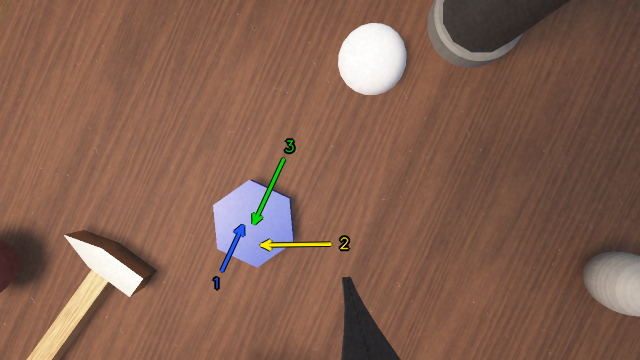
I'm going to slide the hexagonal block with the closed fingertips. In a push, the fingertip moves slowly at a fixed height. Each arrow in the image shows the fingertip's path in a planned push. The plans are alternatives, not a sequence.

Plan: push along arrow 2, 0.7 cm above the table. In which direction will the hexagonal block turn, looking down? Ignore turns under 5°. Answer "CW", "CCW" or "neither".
CW

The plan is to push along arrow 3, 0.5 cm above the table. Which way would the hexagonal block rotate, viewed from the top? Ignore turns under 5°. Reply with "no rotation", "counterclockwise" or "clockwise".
no rotation

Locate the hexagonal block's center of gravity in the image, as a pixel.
(254, 222)
